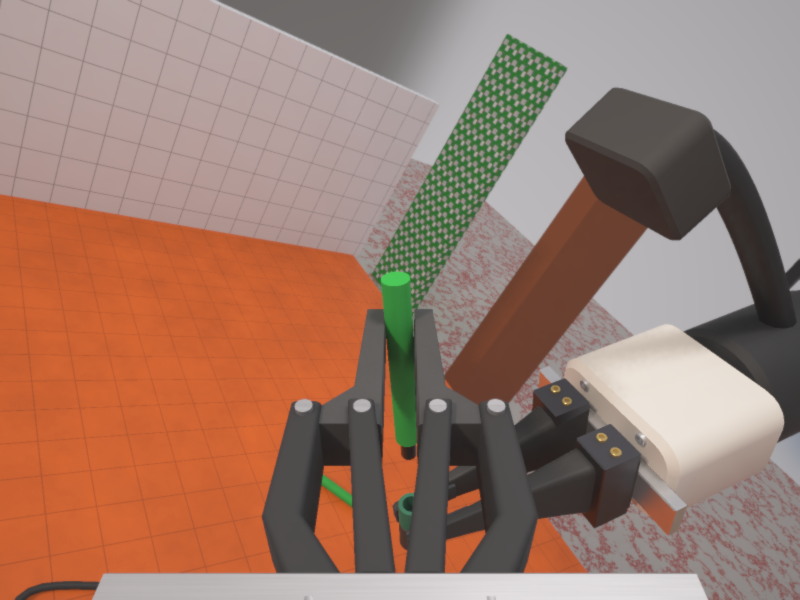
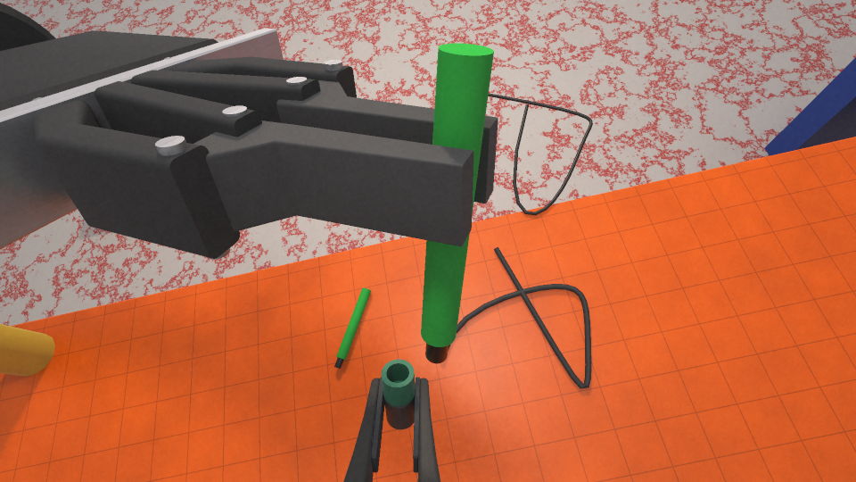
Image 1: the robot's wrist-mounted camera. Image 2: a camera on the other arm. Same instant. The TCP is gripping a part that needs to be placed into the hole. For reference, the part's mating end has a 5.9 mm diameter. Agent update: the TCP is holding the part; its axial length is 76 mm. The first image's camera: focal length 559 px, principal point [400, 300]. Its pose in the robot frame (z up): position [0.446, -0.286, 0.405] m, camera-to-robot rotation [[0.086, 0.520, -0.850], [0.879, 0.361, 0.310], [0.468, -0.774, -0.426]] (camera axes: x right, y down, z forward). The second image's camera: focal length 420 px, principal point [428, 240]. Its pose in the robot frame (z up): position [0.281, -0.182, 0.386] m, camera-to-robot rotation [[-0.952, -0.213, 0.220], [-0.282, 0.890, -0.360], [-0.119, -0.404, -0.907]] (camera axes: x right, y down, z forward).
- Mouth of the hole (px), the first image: [411, 503]
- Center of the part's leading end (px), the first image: [408, 454]
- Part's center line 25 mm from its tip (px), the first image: [405, 404]
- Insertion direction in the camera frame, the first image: [0.02, 0.83, 0.56]
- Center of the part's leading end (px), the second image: [436, 355]
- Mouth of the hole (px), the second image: [397, 372]
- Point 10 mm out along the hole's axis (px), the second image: [395, 351]
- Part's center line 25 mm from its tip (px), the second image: [443, 285]
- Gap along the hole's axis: 13.5 mm
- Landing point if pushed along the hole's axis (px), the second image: [436, 384]
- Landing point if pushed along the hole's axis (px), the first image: [409, 477]
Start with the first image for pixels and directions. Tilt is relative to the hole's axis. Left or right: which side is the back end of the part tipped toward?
Left
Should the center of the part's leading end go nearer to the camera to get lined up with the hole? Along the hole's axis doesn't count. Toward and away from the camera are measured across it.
Yes
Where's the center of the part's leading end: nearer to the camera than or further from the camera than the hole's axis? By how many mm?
12.0 mm further
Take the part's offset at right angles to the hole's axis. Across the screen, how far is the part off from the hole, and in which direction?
0.7 mm to the left
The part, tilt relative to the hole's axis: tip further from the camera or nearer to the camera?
Nearer
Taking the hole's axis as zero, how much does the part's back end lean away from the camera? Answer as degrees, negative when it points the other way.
3
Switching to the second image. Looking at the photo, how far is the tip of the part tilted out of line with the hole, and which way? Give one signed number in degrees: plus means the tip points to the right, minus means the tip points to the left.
-4°
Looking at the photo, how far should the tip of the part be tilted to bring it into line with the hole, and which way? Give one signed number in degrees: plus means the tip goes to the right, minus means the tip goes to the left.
4°
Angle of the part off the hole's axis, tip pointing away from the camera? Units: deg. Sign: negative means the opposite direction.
-1
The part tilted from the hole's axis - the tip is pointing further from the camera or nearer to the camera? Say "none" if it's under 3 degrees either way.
none
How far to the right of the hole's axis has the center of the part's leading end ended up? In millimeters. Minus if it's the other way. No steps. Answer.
11.1
